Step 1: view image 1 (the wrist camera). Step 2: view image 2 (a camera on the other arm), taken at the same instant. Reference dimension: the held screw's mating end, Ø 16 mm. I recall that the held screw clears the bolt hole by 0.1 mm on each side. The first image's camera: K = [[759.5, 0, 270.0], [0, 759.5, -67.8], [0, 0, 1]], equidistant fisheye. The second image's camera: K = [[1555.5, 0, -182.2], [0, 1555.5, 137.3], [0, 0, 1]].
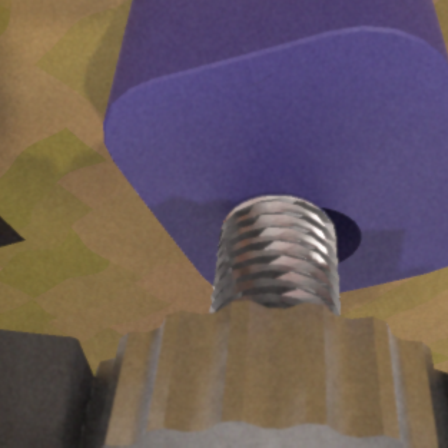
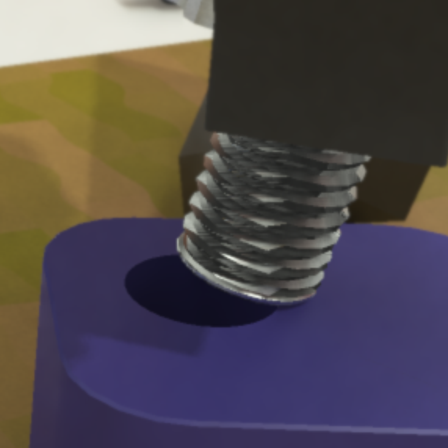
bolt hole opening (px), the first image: [303, 240]
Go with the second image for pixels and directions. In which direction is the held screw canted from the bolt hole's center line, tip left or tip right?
left
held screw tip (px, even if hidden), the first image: [277, 233]
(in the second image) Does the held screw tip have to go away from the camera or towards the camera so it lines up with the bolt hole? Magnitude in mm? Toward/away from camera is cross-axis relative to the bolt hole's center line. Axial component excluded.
3 mm towards
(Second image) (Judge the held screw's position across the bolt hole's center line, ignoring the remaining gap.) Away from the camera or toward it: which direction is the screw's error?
Away from the camera.
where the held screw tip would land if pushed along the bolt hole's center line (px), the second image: [243, 281]
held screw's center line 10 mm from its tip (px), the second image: [275, 188]
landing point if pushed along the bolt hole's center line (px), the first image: [277, 224]
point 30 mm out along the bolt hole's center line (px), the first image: [310, 437]
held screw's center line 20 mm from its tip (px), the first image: [274, 347]
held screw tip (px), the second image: [245, 268]
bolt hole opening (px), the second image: [201, 289]
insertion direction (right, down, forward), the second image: [-0.01, 0.92, 0.39]
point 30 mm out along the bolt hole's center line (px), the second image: [232, 24]
